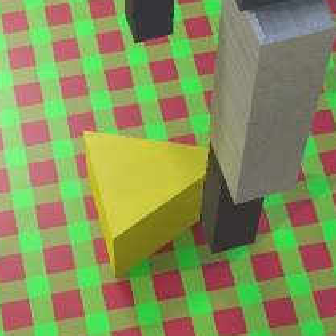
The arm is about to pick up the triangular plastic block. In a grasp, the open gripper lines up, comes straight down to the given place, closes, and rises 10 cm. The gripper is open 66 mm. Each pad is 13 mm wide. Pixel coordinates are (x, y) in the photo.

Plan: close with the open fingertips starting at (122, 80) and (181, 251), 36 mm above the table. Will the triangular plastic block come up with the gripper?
No
